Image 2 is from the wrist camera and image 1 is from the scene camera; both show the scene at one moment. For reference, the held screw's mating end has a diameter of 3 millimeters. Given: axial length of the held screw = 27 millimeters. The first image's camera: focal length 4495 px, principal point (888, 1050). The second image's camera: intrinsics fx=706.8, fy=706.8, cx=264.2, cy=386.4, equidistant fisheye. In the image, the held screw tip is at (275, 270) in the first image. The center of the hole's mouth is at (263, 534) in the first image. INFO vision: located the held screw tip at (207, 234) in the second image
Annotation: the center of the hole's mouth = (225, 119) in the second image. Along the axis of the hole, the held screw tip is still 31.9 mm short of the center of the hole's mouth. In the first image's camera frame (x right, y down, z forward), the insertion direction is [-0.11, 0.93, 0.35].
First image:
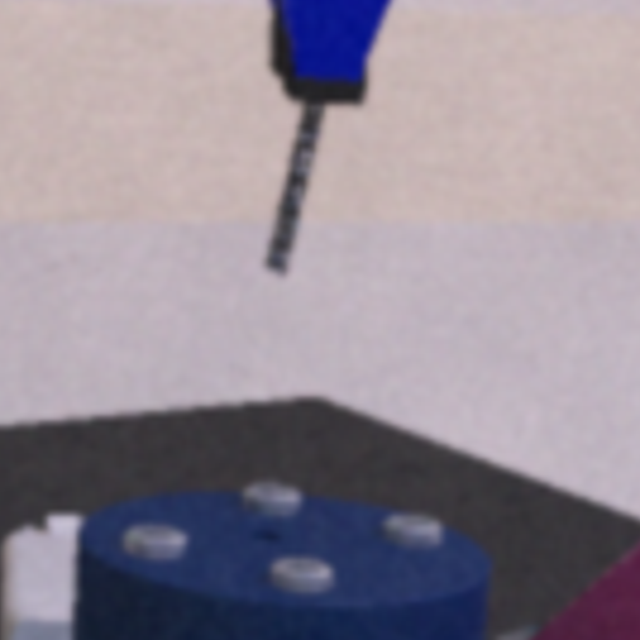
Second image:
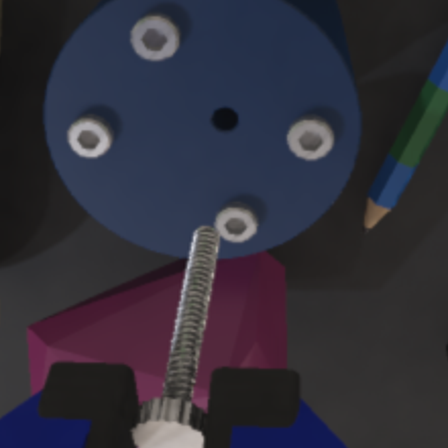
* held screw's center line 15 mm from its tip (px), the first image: (304, 146)
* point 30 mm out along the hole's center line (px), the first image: (279, 287)
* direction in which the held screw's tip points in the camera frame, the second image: [0.08, -0.82, 0.56]
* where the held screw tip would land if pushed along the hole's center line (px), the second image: (228, 116)
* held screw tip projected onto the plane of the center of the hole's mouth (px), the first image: (258, 533)
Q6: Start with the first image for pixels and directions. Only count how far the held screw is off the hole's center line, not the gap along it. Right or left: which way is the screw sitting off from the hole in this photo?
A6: left
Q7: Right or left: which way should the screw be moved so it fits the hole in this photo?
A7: right
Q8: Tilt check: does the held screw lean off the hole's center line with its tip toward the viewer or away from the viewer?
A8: away
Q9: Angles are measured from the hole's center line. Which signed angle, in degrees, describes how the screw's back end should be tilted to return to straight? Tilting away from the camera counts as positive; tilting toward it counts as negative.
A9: +2°
